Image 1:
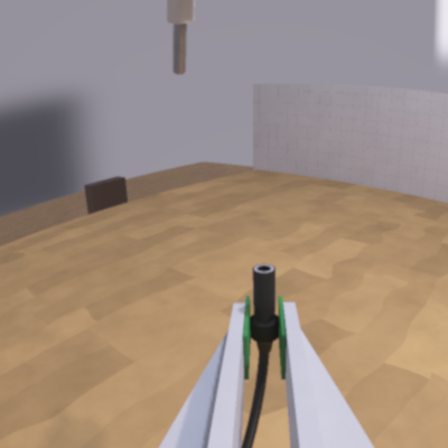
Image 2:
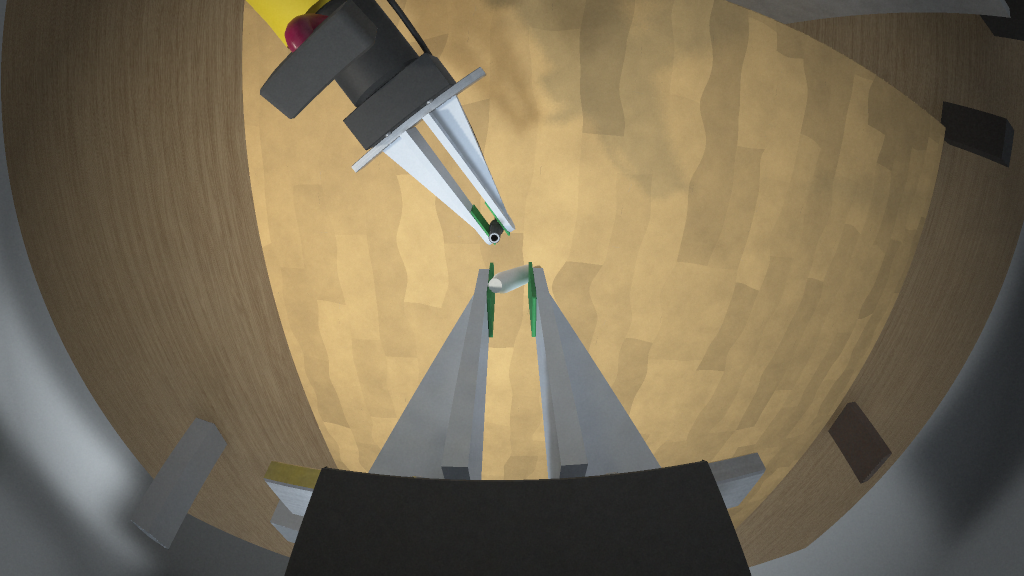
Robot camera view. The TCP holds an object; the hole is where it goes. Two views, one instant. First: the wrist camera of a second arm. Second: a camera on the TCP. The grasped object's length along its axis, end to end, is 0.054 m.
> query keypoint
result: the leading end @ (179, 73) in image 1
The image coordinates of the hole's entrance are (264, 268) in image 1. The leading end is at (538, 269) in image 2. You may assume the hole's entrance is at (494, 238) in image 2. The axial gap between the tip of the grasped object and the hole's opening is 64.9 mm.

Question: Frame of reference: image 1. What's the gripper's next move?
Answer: Tilt the object's tail end 4 degrees to the left and 25 degrees away from the viewer, pivoting on its leading end. Shift the object 25 mm to the right and 11 mm toward the viewer. Then guide it straight in.
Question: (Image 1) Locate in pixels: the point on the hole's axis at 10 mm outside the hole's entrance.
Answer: (263, 240)
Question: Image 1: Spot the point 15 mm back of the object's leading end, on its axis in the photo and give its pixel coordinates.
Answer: (180, 29)
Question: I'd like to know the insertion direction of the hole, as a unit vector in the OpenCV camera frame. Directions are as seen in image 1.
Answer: [0.00, 0.85, 0.53]
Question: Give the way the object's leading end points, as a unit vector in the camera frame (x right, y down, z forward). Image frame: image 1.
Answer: [-0.12, 0.54, 0.83]
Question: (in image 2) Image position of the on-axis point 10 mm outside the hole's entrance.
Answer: (493, 243)
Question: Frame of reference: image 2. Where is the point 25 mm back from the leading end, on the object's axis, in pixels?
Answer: (522, 275)
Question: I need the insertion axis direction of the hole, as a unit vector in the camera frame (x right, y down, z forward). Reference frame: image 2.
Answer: [0.03, -0.46, 0.89]
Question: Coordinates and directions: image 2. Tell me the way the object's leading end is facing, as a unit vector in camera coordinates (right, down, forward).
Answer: [0.35, -0.15, 0.92]
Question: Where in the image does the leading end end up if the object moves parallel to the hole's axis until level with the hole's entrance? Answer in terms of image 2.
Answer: (534, 228)
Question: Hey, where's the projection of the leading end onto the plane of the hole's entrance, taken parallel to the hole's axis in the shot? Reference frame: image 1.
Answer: (191, 259)
